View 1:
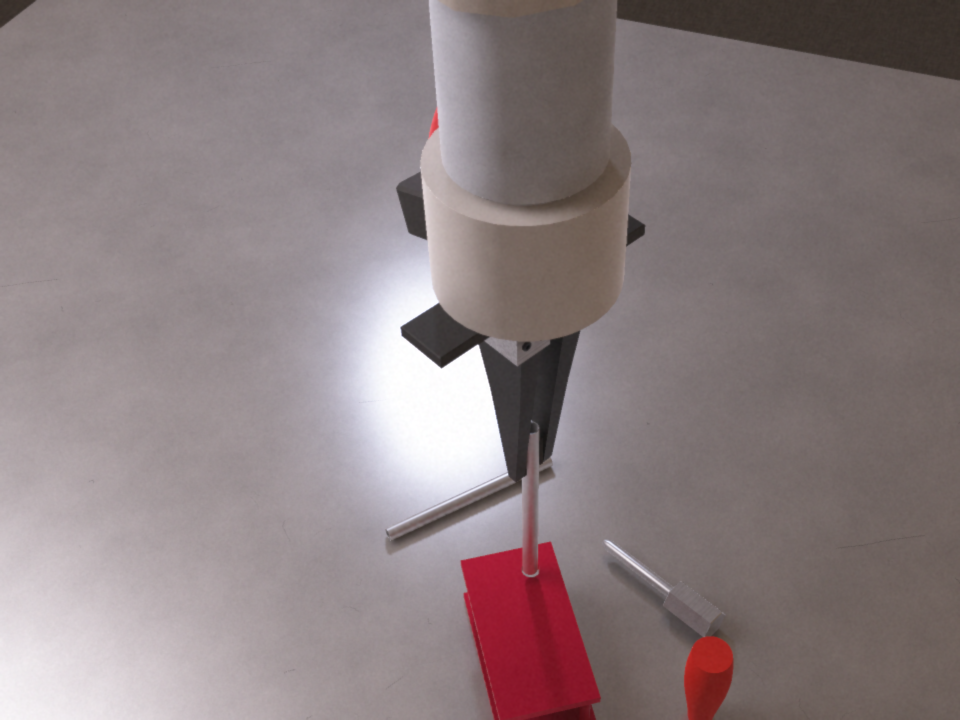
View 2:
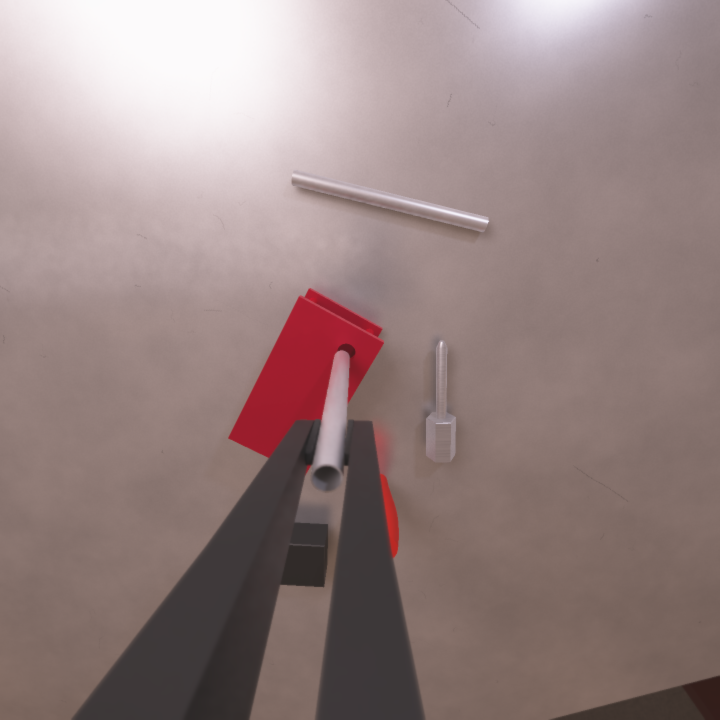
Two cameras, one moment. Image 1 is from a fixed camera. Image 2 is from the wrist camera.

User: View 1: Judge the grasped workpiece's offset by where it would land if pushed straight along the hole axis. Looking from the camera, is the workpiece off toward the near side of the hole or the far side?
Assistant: Near side
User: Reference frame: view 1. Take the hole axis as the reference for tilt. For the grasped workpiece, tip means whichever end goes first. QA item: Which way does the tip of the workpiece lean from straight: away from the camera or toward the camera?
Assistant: The tip leans 3° toward the camera.
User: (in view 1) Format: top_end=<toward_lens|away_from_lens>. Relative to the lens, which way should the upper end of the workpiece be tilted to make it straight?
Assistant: top_end=toward_lens
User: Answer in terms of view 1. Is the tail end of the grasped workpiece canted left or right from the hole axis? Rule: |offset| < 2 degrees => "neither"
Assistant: neither
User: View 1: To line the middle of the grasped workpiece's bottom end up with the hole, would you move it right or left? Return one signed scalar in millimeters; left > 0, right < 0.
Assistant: -0.3
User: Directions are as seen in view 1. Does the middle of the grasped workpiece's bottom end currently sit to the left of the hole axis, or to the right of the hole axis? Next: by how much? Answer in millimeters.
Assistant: Left, 0.3 mm
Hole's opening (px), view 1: (530, 569)
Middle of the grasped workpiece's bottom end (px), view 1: (530, 568)
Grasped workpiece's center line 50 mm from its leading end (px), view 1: (530, 504)
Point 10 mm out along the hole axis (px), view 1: (530, 557)
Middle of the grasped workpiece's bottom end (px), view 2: (341, 358)
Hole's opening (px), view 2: (346, 352)
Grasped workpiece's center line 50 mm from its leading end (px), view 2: (337, 395)
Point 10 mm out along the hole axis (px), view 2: (344, 358)
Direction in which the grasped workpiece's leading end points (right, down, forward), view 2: [-0.01, -0.28, 0.96]
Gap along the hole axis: 4.1 mm
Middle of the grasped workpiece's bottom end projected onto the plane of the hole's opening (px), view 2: (342, 355)
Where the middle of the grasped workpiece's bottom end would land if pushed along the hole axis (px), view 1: (530, 573)
